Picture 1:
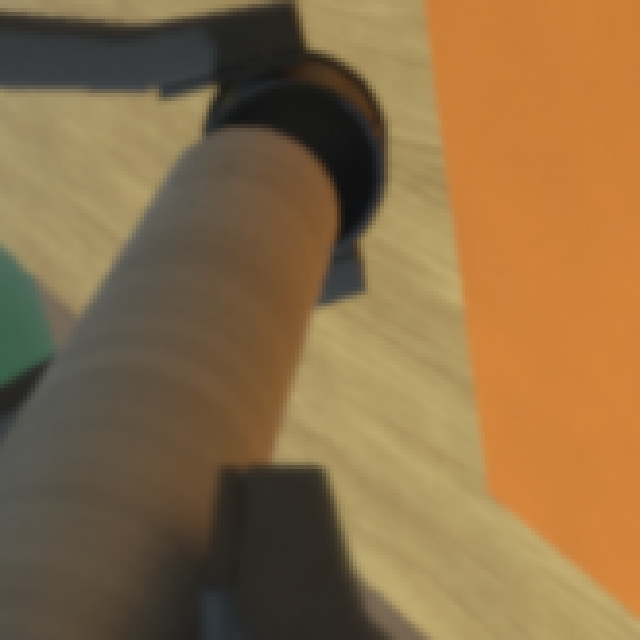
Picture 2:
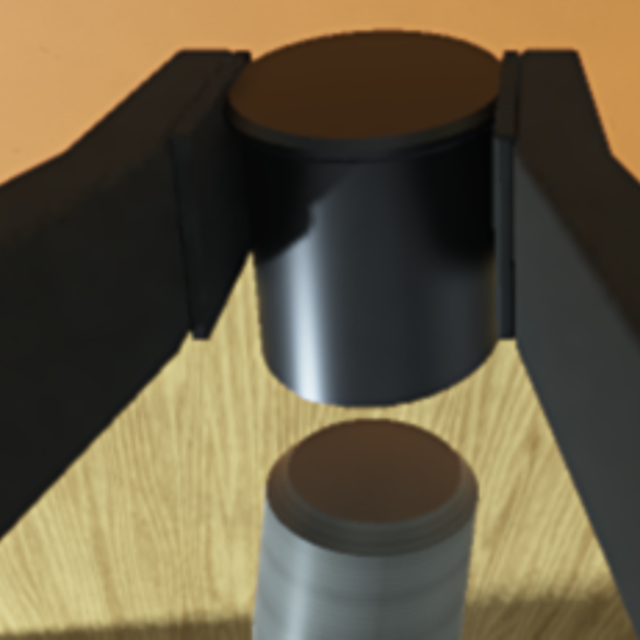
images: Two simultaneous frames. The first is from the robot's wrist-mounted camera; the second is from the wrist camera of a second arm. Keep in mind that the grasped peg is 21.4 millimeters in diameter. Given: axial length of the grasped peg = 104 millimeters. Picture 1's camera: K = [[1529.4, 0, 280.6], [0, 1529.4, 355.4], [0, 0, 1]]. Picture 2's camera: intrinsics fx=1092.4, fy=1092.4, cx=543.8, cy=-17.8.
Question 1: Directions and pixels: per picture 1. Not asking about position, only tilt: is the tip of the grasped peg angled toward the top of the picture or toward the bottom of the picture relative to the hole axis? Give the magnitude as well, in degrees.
9° up
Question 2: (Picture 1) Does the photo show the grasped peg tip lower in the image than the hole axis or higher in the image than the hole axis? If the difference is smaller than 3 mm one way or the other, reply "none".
none
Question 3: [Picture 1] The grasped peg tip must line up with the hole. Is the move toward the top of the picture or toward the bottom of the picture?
Up
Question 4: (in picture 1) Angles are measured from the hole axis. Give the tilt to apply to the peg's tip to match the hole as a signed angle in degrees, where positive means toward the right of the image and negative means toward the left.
-7°
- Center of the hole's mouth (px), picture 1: (293, 174)
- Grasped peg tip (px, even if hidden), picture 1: (251, 207)
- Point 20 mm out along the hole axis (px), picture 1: (292, 204)
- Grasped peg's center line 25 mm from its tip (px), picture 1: (216, 288)
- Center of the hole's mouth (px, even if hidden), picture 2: (383, 330)
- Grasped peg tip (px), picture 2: (376, 466)
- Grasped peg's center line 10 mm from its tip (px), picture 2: (366, 555)
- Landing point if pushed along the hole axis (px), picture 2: (370, 364)
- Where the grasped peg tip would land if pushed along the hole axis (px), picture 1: (254, 189)
